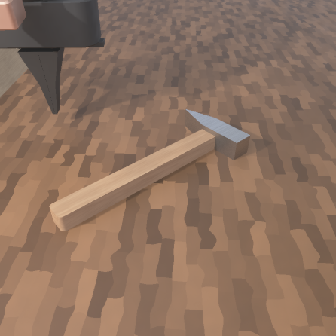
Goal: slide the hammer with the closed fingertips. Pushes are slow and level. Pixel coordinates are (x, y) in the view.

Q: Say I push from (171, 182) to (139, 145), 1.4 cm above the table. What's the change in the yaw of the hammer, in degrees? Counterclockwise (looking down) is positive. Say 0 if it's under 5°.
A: -33
